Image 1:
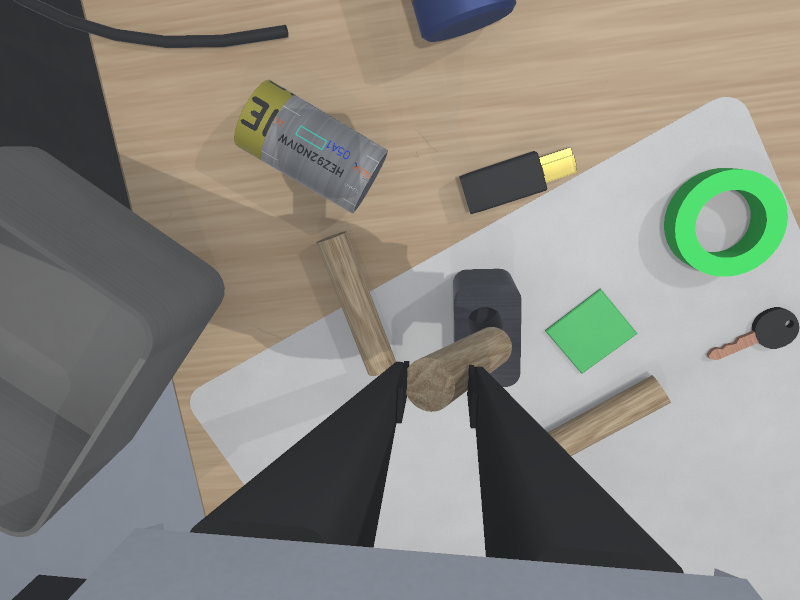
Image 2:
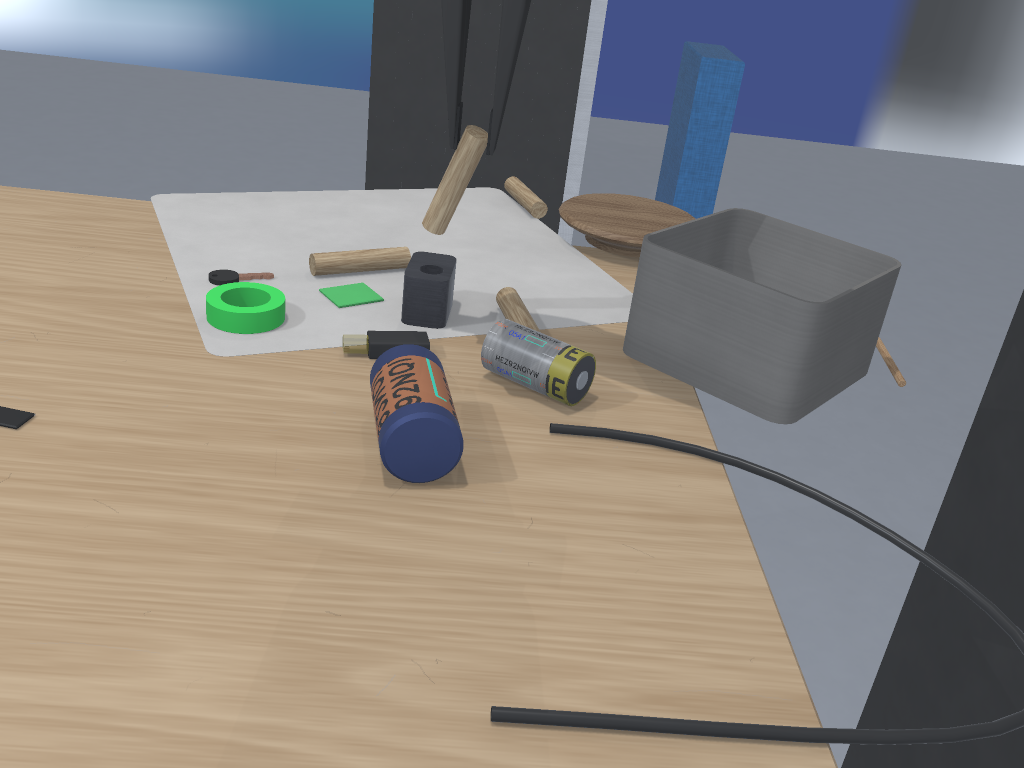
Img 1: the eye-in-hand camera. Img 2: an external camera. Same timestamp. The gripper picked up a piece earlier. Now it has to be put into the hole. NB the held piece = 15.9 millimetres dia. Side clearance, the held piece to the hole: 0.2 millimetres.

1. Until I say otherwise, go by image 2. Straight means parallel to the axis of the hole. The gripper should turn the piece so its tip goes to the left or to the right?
So the tip goes to the right.
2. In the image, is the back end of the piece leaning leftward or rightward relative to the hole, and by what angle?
Rightward, 18°
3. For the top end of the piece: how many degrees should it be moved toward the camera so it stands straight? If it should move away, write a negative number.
-13°
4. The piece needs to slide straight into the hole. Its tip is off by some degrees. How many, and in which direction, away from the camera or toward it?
13 degrees, away from the camera.
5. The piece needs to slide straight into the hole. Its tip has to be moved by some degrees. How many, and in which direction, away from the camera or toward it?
13 degrees, toward the camera.
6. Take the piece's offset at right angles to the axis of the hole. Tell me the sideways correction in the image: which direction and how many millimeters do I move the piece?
Right, 1.0 mm
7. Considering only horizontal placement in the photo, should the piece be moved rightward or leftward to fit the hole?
It should be moved rightward.
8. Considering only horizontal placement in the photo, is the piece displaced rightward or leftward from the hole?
It's displaced leftward.
